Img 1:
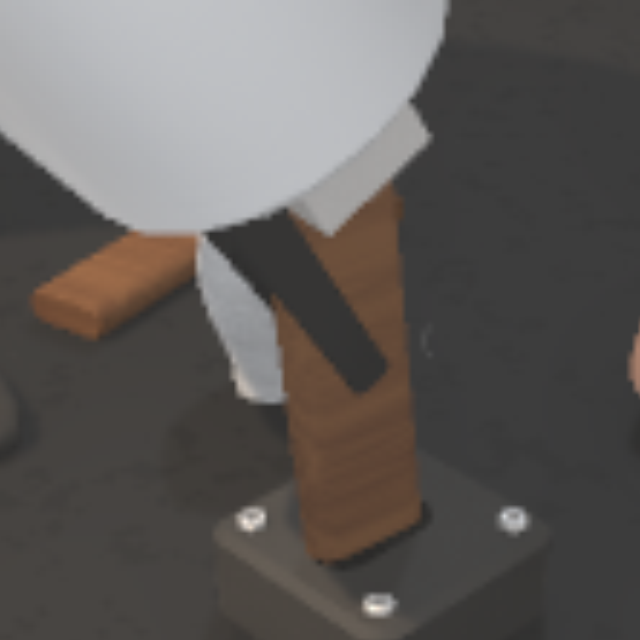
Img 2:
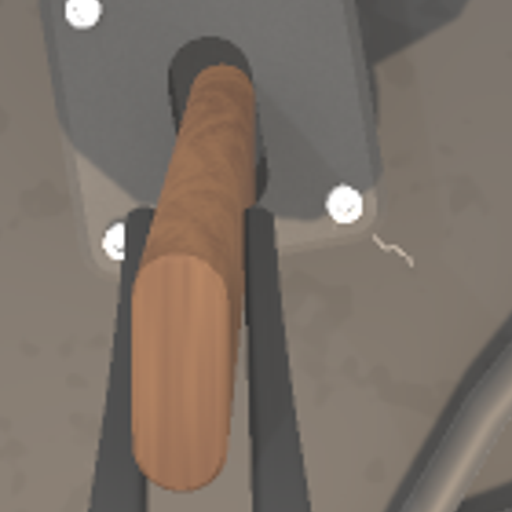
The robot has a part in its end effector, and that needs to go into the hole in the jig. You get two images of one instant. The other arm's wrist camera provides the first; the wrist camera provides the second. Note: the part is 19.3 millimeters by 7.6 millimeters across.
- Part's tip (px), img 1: [363, 532]
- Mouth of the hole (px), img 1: [370, 530]
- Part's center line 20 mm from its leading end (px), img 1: [351, 418]
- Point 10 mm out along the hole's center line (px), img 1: [371, 476]
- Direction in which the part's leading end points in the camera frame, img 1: [0.08, 0.80, 0.59]
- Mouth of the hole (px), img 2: [217, 126]
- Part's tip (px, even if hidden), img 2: [223, 142]
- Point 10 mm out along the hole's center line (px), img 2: [218, 148]
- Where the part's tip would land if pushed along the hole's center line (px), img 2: [222, 140]
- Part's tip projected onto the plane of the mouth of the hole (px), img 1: [363, 537]

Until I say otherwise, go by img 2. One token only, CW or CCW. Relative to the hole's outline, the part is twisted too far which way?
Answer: CW

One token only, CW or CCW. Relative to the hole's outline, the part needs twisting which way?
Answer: CCW

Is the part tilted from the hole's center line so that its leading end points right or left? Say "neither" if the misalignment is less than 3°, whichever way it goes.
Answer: Right

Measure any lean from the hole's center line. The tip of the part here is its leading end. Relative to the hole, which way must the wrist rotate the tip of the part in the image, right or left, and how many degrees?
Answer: Left, 4 degrees

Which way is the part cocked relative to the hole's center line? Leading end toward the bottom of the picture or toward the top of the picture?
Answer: Up

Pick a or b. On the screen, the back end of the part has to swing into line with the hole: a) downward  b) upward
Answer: b

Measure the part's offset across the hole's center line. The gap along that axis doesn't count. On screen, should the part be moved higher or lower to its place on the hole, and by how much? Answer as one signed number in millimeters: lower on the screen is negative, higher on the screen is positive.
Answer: +2 mm

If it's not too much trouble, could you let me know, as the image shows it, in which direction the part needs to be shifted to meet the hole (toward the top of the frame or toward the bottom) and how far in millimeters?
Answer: Toward the top of the frame, 2 mm

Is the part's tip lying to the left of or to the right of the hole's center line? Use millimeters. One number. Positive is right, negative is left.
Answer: 1

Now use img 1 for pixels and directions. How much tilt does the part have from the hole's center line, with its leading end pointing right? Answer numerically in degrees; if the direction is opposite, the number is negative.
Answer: 5

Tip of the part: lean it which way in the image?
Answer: Left
